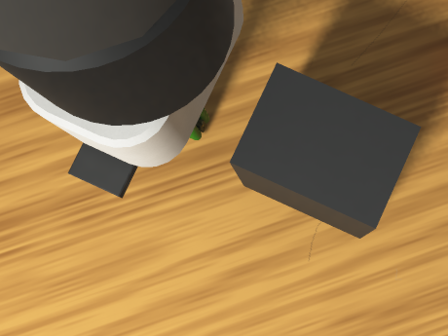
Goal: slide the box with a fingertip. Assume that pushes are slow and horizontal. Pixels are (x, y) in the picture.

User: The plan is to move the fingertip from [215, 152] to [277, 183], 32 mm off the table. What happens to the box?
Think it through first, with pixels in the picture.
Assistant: In the picture, it goes mostly right.
The center of mass is at [322, 159].
The push's line passes below the center of mass.
Pushing right, below the center of mass, turns it counterclockwise.
Answer: It slides, and turns counterclockwise by about 15° (seen from above).
